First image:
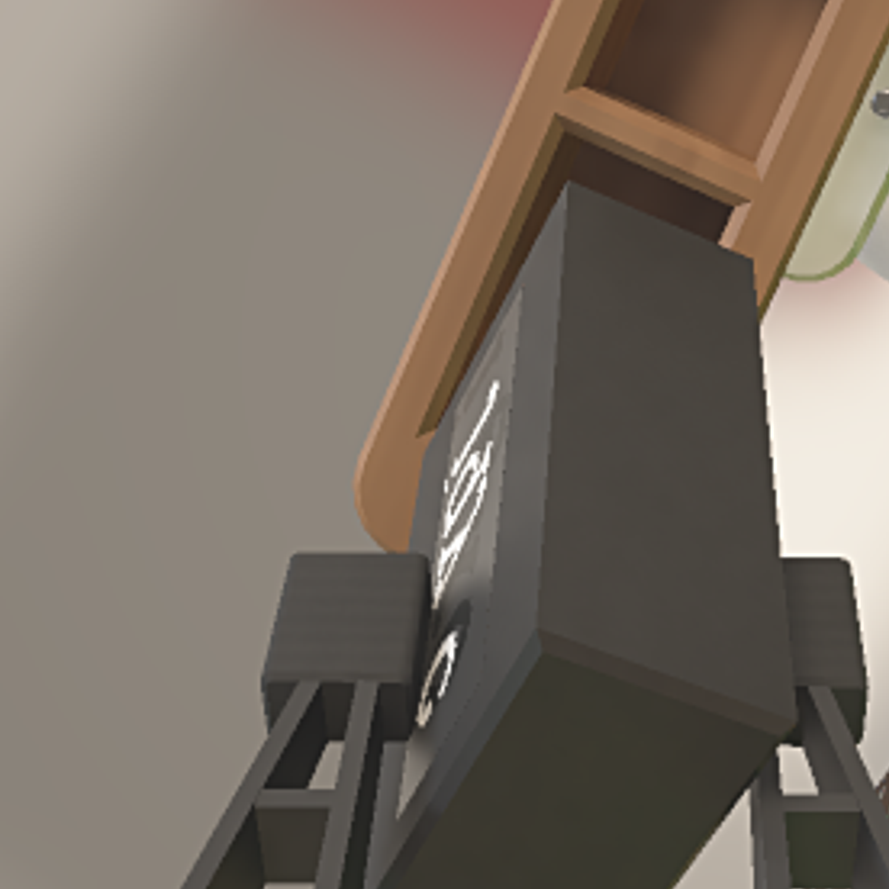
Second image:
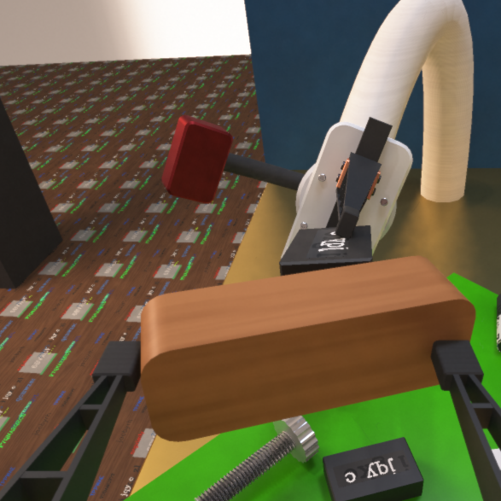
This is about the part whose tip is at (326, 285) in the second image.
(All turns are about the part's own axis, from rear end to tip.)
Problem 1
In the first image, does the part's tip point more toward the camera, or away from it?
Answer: Away
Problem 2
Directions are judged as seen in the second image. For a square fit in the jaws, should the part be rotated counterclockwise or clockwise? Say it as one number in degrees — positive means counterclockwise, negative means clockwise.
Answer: -25
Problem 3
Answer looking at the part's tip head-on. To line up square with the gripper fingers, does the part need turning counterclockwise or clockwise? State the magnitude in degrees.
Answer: 25° clockwise
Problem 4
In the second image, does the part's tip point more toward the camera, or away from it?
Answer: Toward
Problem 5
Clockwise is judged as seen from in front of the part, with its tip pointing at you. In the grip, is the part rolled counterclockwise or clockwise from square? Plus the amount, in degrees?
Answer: 25° counterclockwise
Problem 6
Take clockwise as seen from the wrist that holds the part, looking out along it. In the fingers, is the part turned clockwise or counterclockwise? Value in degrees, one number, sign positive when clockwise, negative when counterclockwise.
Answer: 25
